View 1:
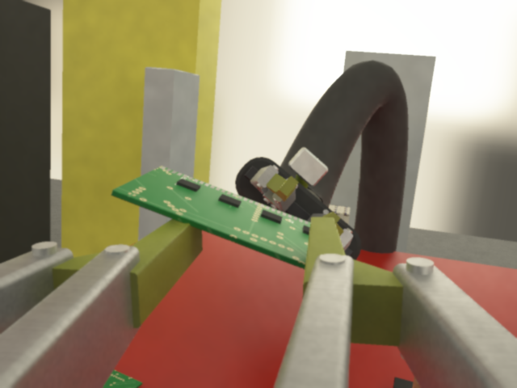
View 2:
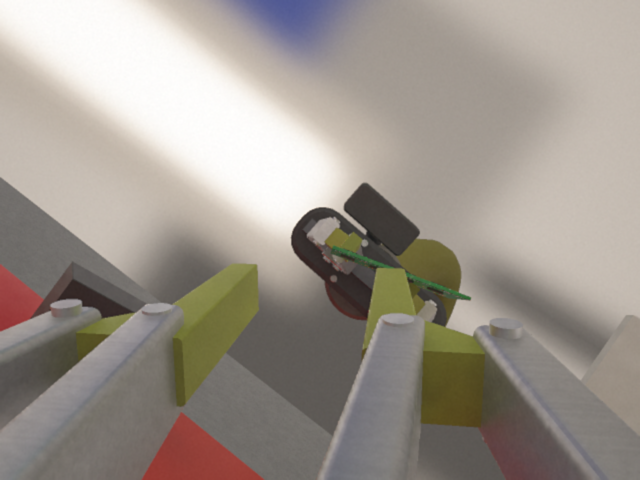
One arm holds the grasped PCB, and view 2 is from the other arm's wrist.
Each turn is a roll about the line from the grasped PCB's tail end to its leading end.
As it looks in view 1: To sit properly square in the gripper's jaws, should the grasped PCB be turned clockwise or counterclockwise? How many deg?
counterclockwise, 20 degrees
